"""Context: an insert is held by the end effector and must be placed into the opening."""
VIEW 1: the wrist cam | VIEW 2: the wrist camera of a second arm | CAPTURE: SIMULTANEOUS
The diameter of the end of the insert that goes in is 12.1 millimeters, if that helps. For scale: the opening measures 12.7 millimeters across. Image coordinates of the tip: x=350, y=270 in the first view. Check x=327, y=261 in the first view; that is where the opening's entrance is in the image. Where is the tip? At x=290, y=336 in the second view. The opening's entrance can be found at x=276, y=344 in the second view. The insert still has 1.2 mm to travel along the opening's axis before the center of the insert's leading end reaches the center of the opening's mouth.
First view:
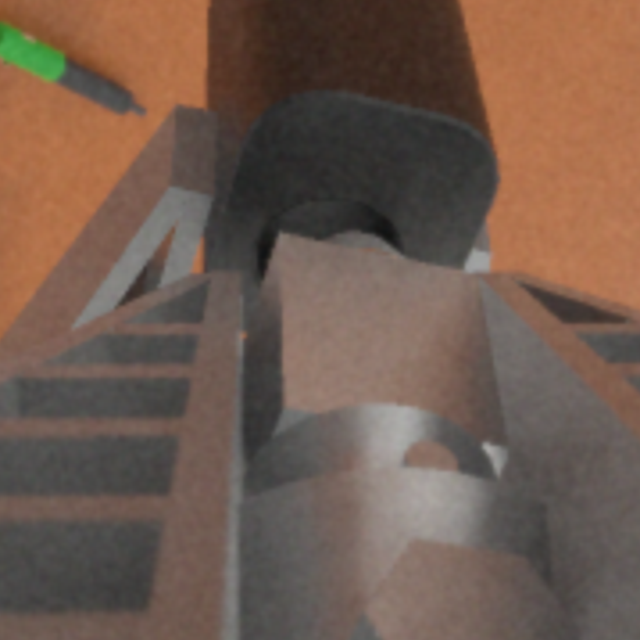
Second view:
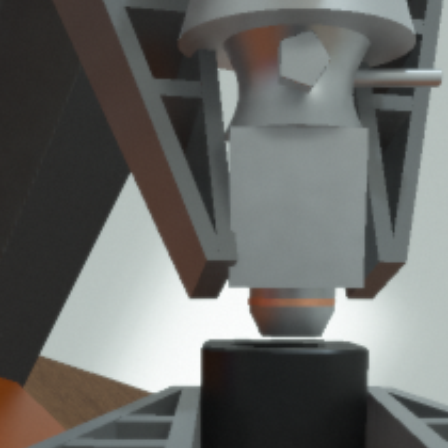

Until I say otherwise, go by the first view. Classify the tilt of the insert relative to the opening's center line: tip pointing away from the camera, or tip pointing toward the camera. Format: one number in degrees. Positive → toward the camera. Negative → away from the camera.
+0.6

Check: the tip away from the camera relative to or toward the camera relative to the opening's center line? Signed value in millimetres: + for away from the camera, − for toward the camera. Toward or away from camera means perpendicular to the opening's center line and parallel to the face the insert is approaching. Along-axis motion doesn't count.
+0.3
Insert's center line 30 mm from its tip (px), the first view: x=371, y=531
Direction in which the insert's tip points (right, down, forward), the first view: [-0.02, -0.70, 0.71]
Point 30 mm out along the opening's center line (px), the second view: x=281, y=118
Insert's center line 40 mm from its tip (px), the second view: x=296, y=28
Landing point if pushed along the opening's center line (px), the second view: x=290, y=344
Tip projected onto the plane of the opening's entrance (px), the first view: x=349, y=262

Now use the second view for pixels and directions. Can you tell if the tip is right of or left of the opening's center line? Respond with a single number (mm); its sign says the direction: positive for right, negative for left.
+1.9

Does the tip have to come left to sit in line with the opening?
Yes
